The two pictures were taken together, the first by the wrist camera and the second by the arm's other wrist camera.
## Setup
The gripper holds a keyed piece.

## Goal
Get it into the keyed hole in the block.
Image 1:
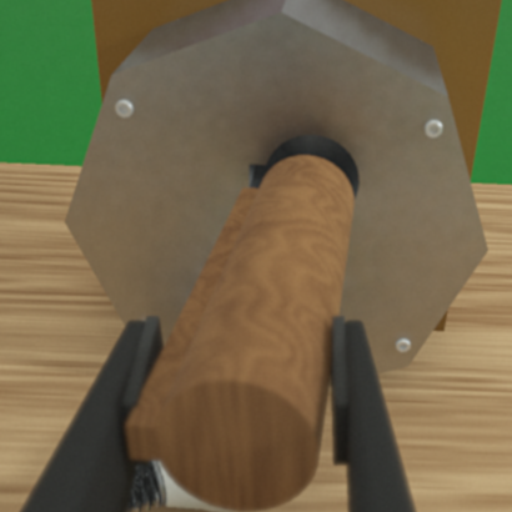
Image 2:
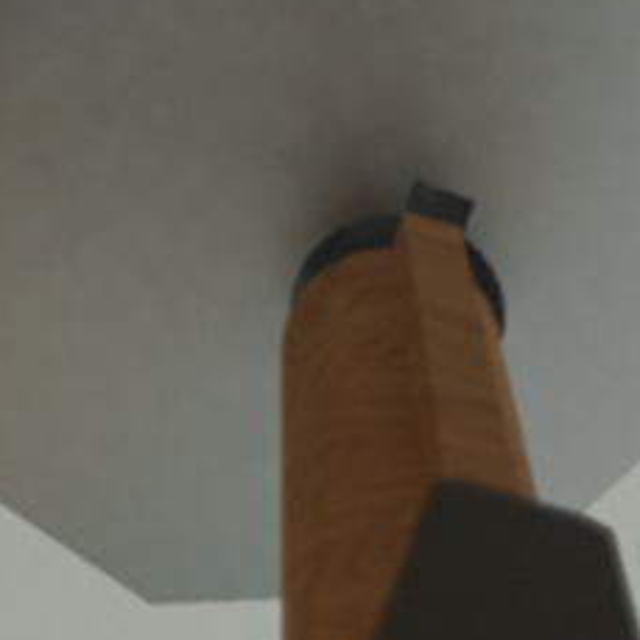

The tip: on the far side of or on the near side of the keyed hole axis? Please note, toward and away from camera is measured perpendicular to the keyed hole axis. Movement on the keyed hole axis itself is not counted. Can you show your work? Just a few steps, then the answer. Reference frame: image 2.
Image 2: tip at (391, 352), keyed hole at (398, 316)
Image 1: tip at (306, 202), keyed hole at (311, 181)
Let g be the gap along the axis, d the offset away from image 2's camera, and s the offset to the right in image 2
s ≈ -0.6 mm
In image 2 it looks 4.2 mm out along the axis: 0.43 g + 0.9 d = 4.2
In image 1 it looks 5.6 mm out along the axis: 0.4 g - 0.32 d - 0.86 s = 5.6
Solving: g = 11.9 mm, d = -1.0 mm
Final answer: Near side

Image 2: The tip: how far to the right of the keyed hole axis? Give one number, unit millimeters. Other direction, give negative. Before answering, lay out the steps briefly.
Tip at (391, 352), keyed hole at (398, 316)
Gap along the axis ≈ 11.8 mm
Pushed straight in, it lands at (393, 308)
Its miss has a component of 5.2 px left
Scale that way ≈ 8.2 px/mm
Offset = 5.2 / 8.2 = 0.6 mm
Final answer: -0.6

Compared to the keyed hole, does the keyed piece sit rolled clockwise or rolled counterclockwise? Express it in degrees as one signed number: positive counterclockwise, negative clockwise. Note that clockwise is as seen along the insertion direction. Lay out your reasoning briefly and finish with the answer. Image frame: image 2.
Across its tip, its midline runs from (285, 325) to (493, 378)
Matched to the keyed hole, that would run from (286, 320) to (492, 383)
So it's rolled about 3° counterclockwise
Final answer: 3

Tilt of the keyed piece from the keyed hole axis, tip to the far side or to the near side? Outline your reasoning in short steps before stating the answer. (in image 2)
If it were straight, the keyed piece would be seen about 26° from end-on
It's seen about 25° from end-on
Its rear end leans 26 - 25 = 1° to the near side, so its tip points to the far side
Final answer: Far side

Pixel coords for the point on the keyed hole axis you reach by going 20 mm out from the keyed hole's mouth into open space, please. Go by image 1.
(307, 212)

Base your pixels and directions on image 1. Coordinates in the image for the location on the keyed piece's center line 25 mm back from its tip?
(295, 241)

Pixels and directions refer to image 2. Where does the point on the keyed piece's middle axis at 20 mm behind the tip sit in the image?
(401, 431)

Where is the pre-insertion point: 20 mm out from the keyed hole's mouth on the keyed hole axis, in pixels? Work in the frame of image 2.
(395, 393)

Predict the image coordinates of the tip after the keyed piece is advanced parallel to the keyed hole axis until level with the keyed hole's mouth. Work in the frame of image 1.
(308, 183)

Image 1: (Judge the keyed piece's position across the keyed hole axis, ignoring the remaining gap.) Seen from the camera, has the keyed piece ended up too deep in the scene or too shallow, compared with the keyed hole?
Too deep
